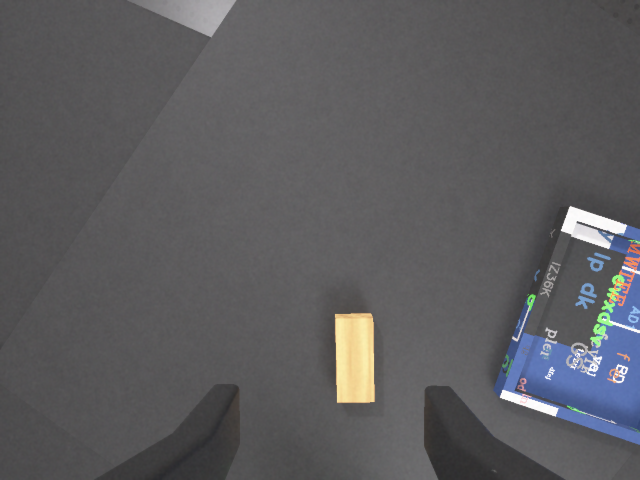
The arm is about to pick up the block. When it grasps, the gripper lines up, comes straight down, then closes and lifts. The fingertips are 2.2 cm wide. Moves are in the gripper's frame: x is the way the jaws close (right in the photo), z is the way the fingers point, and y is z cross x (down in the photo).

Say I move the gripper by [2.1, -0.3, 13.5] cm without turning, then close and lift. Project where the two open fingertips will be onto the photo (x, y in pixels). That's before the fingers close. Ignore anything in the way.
[316, 312] and [405, 313]

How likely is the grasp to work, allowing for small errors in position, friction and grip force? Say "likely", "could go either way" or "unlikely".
could go either way

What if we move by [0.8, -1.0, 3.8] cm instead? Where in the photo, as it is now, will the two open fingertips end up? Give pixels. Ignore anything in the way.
[279, 349] and [421, 350]

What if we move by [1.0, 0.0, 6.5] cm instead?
[290, 351] and [412, 352]

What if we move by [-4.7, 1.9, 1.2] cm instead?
[124, 448] and [288, 450]

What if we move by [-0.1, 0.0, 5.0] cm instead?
[262, 362] and [394, 363]
